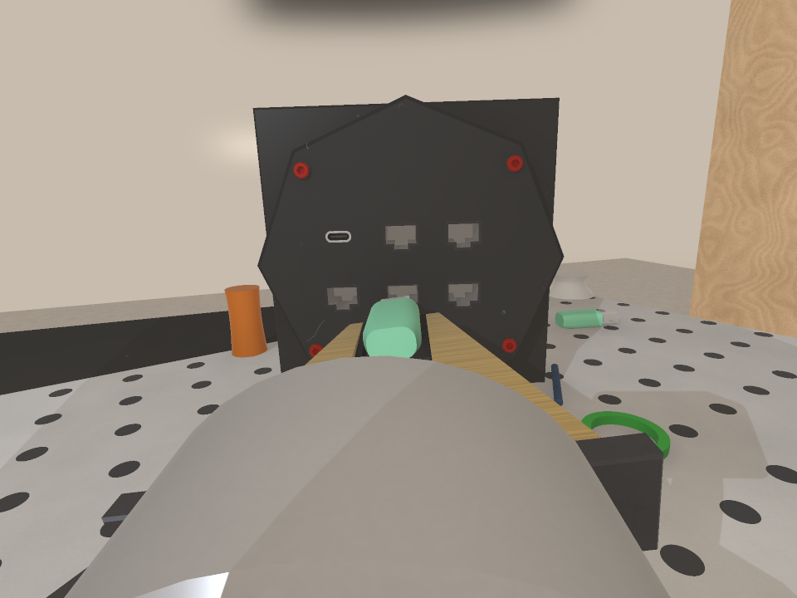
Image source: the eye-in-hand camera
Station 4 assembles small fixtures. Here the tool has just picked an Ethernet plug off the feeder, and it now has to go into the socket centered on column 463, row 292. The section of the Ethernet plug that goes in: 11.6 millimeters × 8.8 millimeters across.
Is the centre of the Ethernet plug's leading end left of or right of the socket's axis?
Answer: left

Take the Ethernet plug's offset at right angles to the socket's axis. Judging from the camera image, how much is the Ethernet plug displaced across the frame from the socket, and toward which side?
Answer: 27 mm toward the left

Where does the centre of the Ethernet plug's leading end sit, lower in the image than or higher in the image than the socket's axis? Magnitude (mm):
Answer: lower, 5 mm

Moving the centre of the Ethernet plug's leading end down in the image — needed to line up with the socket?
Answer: no

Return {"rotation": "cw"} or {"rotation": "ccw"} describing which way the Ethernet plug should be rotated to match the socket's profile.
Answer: {"rotation": "cw"}

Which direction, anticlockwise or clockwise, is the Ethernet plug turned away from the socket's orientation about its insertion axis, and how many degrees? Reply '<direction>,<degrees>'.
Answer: anticlockwise,6

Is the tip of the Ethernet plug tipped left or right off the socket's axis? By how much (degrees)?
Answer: right, 1 degree
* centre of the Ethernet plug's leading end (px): (396, 305)
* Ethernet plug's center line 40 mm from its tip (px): (392, 337)
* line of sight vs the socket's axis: 15 degrees
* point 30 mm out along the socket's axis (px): (475, 312)
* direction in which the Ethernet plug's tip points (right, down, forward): [0.01, -0.24, 0.97]
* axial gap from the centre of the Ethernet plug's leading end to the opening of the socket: 2 mm
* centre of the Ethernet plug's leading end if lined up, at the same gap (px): (463, 293)
